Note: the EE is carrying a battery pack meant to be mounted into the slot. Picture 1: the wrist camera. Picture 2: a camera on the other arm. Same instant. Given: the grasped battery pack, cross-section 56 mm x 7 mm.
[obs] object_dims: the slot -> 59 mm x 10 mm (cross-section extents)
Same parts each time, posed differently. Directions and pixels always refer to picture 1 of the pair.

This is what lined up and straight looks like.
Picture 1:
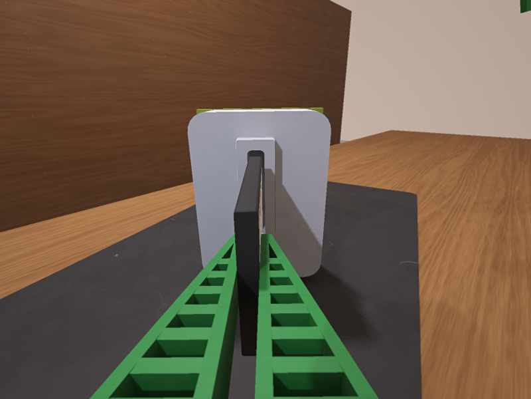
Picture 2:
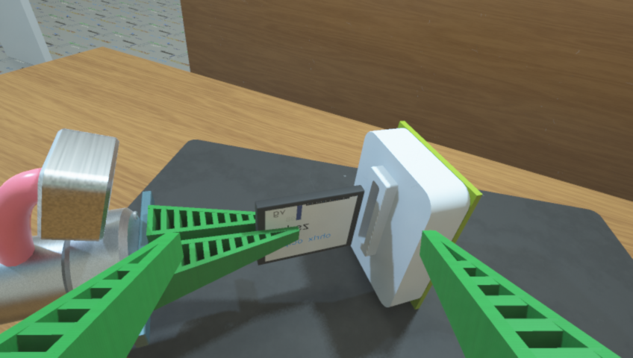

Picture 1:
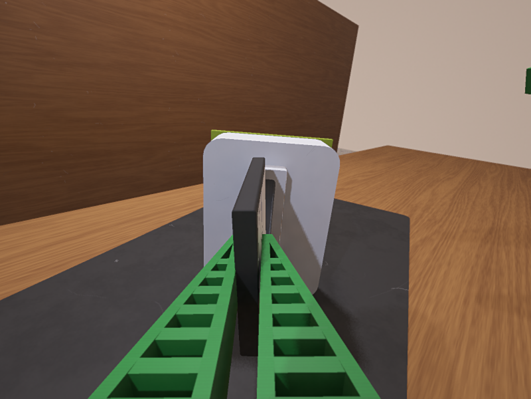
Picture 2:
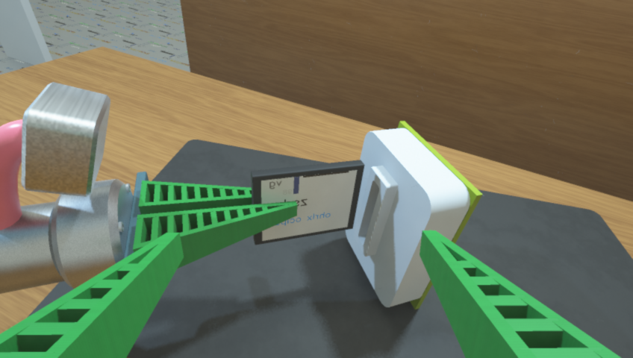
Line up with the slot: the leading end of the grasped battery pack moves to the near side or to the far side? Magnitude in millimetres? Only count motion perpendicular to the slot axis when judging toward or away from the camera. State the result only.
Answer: Far side, 17.1 mm

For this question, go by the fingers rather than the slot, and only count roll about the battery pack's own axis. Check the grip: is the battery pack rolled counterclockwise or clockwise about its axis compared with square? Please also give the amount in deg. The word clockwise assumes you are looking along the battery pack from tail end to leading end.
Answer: 0°

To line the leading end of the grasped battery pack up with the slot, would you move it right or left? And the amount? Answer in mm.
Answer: Right, 2.9 mm

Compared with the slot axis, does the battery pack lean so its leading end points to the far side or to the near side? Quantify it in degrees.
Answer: 0°

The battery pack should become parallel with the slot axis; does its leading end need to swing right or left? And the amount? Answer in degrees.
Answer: Left, 2°

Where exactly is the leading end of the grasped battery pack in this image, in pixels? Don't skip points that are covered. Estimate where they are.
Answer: [259, 205]

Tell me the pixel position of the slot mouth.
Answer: [264, 223]

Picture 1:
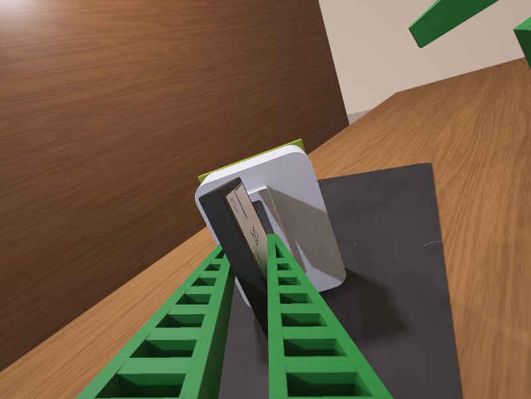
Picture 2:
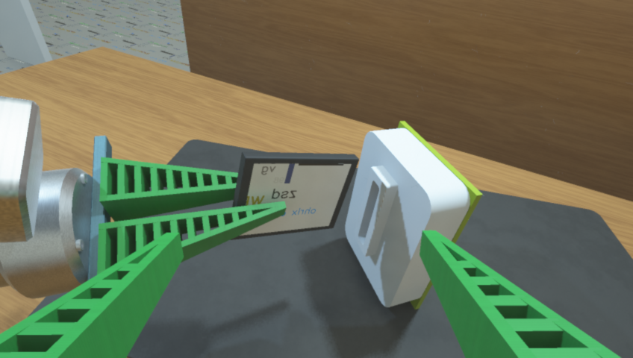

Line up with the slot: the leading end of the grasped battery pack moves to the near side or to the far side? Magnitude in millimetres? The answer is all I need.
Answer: Far side, 24.0 mm

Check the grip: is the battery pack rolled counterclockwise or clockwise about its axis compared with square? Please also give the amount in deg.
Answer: Counterclockwise, 24°

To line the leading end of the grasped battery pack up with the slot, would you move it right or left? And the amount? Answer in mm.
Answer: Right, 9.4 mm

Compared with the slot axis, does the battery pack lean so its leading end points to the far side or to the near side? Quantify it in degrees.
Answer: Far side, 13°

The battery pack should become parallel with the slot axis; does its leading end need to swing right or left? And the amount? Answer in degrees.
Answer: 0°

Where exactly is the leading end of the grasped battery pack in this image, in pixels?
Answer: [254, 222]

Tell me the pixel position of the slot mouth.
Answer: [268, 238]

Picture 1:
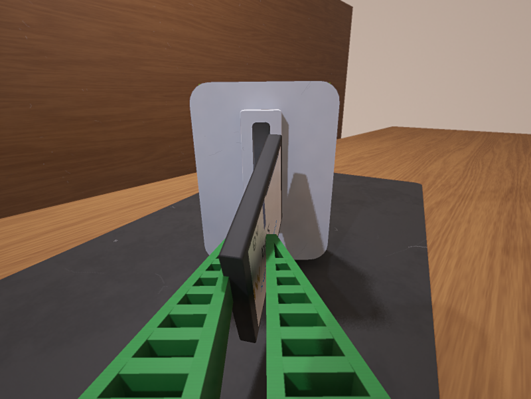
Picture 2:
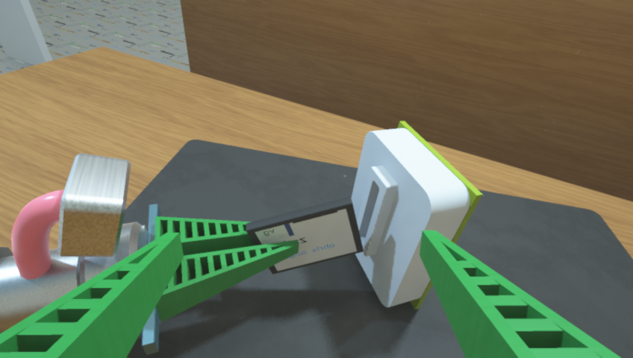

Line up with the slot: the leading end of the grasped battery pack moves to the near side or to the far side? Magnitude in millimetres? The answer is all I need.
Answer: Near side, 1.0 mm

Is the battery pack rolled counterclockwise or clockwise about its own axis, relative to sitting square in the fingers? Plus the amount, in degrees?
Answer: Counterclockwise, 2°

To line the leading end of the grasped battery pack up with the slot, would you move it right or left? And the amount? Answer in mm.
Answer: Left, 7.8 mm

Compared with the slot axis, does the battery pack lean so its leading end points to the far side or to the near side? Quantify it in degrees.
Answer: Near side, 19°

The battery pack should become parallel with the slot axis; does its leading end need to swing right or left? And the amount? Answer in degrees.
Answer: Left, 12°

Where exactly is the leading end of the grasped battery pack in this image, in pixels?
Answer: [275, 181]

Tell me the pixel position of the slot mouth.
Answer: [261, 174]
